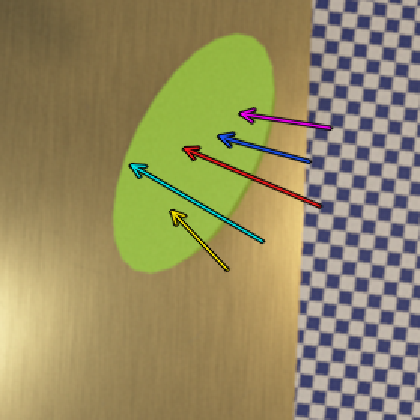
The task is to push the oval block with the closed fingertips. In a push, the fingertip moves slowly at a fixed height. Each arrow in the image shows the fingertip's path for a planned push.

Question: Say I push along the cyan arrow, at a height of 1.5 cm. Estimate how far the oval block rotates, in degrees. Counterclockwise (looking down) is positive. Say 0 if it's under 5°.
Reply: -50
